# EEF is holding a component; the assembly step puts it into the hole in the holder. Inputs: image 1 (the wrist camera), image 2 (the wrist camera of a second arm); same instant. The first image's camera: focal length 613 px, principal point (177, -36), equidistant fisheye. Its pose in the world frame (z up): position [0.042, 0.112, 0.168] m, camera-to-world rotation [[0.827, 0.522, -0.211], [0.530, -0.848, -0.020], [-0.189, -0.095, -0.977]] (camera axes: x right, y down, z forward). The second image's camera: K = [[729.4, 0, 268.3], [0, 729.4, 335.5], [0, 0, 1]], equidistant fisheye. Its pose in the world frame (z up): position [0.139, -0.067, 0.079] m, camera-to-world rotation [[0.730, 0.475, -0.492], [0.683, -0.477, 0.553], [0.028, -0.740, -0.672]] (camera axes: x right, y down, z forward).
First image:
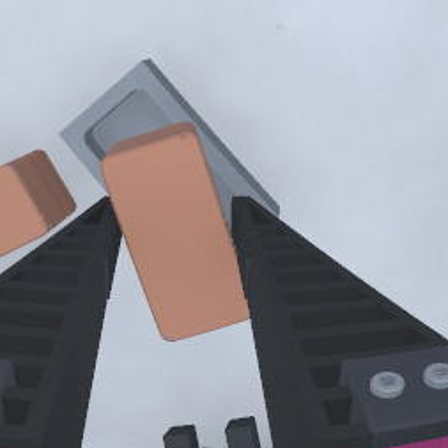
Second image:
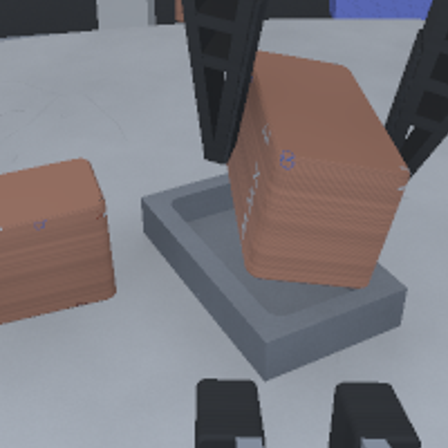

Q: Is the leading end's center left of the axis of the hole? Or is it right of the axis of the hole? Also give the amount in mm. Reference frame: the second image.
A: Right, 5.9 mm
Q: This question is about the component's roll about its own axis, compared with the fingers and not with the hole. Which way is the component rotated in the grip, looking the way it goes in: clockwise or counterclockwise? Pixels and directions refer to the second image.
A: counterclockwise
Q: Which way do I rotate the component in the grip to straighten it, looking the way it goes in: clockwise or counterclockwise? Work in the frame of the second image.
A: clockwise
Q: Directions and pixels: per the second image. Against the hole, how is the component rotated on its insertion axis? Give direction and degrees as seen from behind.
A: Clockwise 23°
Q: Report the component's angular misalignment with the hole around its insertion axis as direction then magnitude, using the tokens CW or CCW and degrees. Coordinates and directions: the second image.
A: CW 23
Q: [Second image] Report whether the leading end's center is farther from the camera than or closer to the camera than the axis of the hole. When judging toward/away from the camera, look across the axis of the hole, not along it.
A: Closer
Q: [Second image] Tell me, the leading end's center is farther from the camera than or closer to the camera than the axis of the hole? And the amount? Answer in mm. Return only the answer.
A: Closer, 9.6 mm
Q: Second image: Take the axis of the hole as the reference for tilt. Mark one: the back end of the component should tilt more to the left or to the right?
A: left
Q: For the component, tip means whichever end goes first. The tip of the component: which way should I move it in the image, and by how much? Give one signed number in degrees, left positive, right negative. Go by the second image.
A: -11°
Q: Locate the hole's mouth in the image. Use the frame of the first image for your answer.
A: (165, 177)
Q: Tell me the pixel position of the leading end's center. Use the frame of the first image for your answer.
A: (178, 215)
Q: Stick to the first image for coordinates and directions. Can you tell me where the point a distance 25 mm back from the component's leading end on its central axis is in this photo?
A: (179, 239)
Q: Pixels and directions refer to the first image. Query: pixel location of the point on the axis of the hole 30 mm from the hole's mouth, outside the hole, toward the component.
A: (143, 202)
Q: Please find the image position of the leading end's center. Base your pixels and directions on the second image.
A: (288, 211)
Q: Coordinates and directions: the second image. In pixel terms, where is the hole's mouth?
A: (263, 238)
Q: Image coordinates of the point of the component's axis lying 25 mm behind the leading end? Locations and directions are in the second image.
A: (316, 116)
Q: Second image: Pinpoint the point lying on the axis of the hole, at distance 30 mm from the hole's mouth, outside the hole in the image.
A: (266, 133)
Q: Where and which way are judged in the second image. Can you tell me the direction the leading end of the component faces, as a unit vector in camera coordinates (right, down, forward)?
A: [-0.22, 0.73, 0.64]
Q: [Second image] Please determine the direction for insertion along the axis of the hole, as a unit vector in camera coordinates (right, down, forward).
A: [-0.03, 0.74, 0.67]
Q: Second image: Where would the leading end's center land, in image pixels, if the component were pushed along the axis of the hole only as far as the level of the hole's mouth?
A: (286, 261)
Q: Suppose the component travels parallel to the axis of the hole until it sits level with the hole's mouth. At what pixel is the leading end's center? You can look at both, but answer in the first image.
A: (187, 202)
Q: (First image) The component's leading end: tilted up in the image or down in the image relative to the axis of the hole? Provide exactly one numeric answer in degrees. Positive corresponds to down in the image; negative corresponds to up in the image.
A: 3
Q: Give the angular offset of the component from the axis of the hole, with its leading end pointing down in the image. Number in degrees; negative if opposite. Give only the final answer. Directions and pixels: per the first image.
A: 3
